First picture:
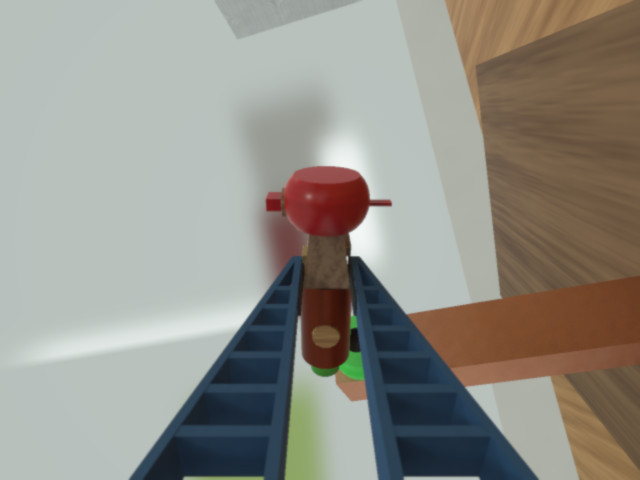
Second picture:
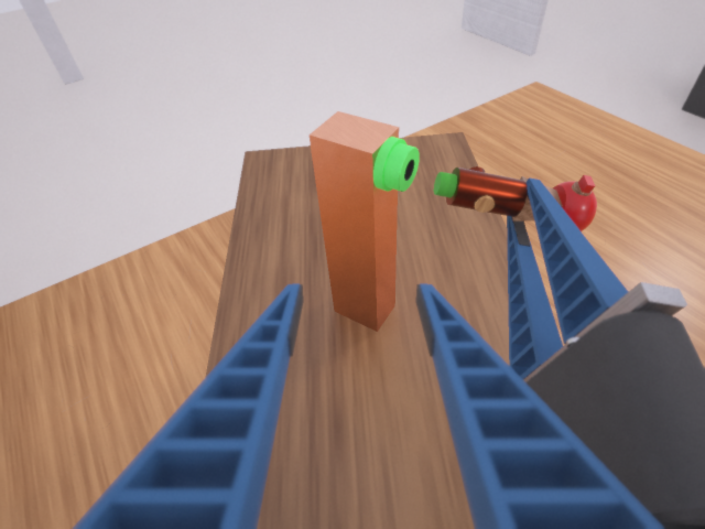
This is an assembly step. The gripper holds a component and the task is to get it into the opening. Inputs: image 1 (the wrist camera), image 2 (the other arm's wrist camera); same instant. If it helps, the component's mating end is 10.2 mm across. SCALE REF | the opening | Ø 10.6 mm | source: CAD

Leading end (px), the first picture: [325, 366]
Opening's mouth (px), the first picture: [356, 339]
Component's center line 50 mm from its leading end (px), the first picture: [326, 237]
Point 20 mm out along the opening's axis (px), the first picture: [347, 321]
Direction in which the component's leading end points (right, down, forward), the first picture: [0.00, 0.90, 0.43]
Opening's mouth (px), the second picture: [409, 170]
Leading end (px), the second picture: [437, 183]
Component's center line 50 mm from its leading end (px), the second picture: [544, 203]
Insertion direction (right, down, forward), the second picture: [-0.85, -0.35, 0.40]
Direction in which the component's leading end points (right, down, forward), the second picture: [-0.98, -0.16, -0.12]
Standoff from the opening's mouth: 2.1 cm
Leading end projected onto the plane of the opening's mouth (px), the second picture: [394, 170]
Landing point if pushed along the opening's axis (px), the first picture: [337, 381]

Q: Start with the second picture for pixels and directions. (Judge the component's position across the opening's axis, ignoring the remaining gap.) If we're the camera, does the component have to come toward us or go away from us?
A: away from us

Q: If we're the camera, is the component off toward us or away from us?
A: toward us

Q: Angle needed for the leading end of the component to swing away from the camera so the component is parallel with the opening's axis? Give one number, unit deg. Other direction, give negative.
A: 32

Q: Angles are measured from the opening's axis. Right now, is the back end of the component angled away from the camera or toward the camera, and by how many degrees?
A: Away from the camera, 32 degrees

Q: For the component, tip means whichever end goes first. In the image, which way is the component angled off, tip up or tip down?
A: Tip down

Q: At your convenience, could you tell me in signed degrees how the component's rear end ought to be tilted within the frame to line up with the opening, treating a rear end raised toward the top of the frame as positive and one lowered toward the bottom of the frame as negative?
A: -6°
